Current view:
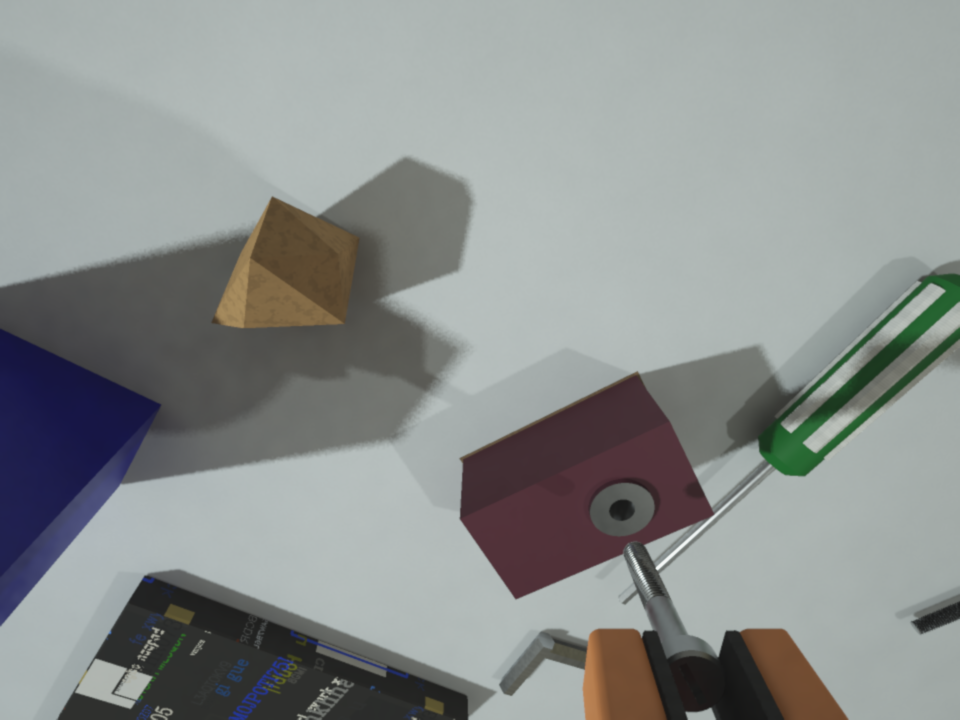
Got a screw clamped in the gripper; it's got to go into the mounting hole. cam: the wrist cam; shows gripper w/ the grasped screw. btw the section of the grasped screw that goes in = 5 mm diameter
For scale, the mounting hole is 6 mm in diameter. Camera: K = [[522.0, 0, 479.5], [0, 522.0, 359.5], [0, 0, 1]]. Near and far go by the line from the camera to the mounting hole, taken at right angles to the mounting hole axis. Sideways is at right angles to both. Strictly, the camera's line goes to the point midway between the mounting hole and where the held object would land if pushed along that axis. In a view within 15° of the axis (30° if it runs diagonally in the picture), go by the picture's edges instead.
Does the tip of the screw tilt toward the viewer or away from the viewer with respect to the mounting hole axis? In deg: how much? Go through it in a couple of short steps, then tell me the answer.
Tip at [635, 552]
30 mm back along its center line: [678, 652]
If it were straight, that would be at [689, 690]
The difference has a component of 33.8 px toward the viewer
At about 4.74 px/mm, that's 33.8 / 4.74 = 7.1 mm
Its tail end leans asin(7.1 / 30) = 14° that way, so its tip points away from the viewer
Answer: Away, 14 degrees
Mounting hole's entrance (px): [622, 510]
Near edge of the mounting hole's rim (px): [618, 500]
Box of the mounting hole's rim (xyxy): [609, 499, 635, 520]
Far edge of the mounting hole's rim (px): [626, 520]
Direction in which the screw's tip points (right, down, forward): [0.08, -0.13, 0.99]
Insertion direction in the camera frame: [0.00, -0.36, 0.93]
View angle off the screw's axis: 30 degrees
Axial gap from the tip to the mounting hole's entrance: 13.7 mm
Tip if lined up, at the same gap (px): [639, 551]
